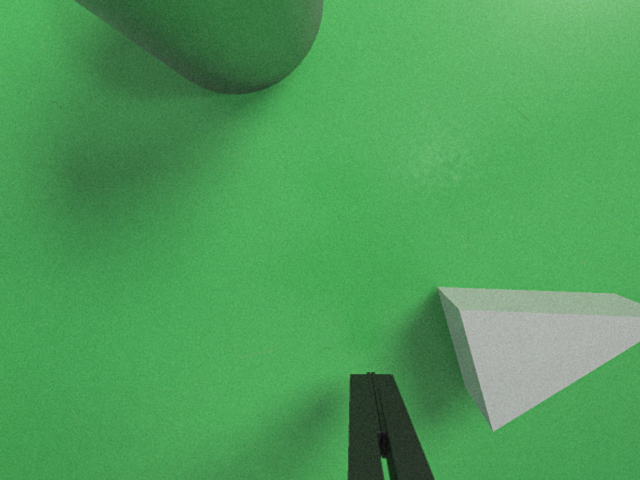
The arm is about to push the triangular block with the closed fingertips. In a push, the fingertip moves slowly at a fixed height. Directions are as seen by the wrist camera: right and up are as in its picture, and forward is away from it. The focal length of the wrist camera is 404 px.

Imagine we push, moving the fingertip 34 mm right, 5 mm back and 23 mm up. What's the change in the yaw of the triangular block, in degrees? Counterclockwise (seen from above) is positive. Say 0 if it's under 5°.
-25

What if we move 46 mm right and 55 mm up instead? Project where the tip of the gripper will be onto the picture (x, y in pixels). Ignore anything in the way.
(512, 211)

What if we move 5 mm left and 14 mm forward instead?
(352, 368)

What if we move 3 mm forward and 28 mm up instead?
(369, 295)
